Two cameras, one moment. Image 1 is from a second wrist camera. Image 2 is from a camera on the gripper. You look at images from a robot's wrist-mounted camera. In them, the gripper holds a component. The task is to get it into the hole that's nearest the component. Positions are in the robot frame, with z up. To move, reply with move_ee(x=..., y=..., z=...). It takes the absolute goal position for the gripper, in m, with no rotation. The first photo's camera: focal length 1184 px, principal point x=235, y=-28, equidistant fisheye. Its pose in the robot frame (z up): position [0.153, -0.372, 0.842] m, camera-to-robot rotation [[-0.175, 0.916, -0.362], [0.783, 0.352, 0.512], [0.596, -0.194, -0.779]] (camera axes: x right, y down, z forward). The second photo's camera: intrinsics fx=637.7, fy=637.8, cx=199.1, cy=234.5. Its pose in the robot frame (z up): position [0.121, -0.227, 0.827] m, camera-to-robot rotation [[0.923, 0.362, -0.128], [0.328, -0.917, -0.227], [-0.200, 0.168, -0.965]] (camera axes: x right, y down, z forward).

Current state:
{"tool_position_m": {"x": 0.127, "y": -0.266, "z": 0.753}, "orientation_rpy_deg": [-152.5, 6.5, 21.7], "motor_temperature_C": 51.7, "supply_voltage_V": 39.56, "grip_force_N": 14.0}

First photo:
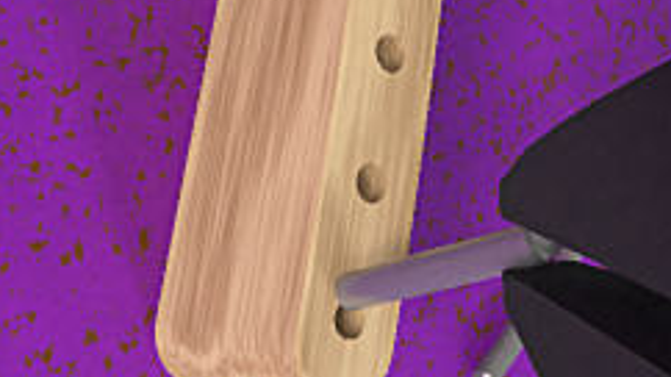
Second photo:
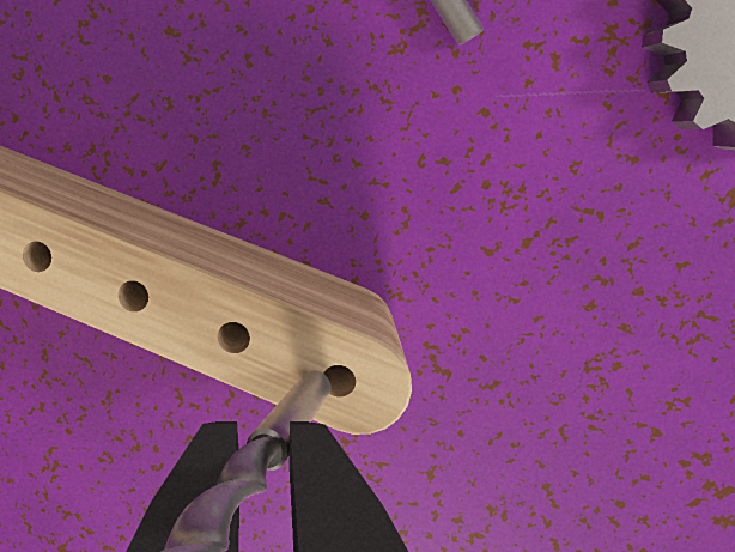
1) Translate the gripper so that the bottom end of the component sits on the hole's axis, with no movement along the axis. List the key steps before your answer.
Now at {"x": 0.127, "y": -0.266, "z": 0.753}
Move by {"x": 0.003, "y": 0.002, "z": 0.000}
x: 0.127 + 0.003 = 0.130
y: -0.266 + 0.002 = -0.264
z: 0.753 + 0.000 = 0.753
Answer: move_ee(x=0.130, y=-0.264, z=0.753)
